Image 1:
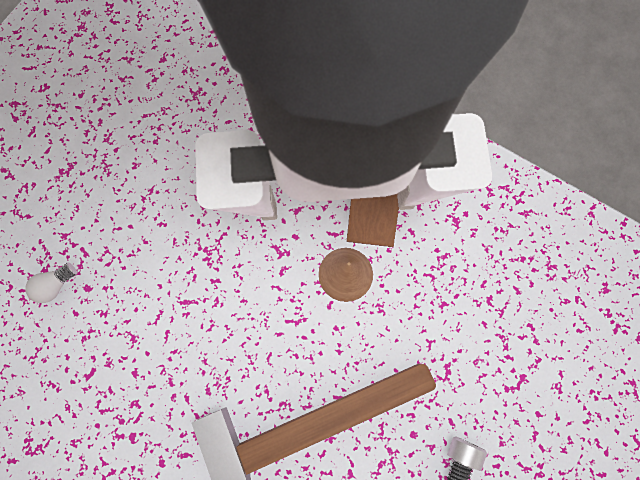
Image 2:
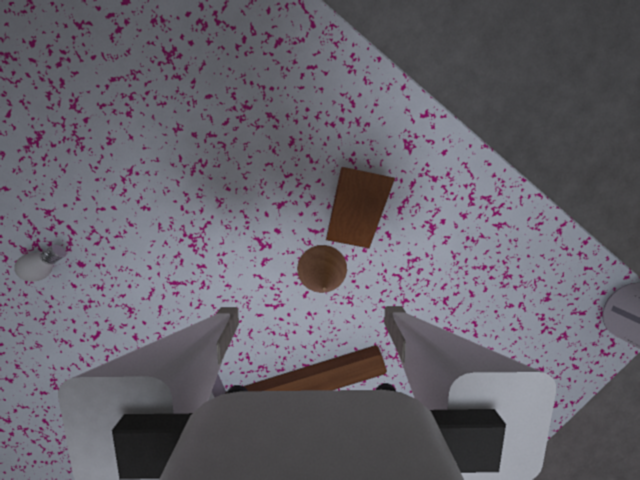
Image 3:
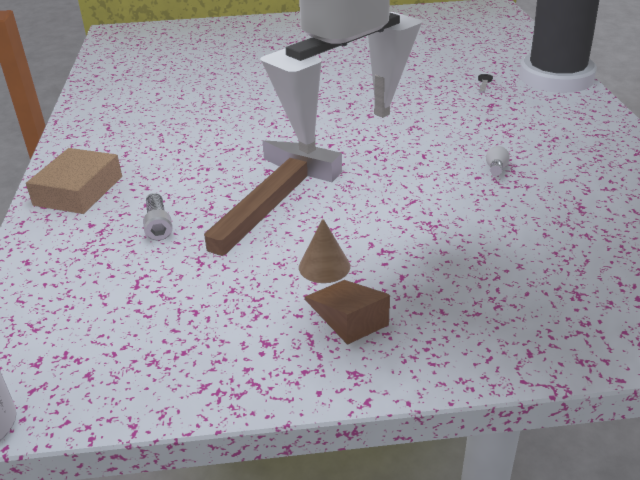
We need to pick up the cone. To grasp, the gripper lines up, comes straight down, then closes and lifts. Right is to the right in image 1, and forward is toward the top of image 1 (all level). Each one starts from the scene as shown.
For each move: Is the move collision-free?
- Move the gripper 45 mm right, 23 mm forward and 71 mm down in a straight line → Yes
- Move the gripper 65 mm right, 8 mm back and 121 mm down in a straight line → No
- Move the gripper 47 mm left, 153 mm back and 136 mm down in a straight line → No
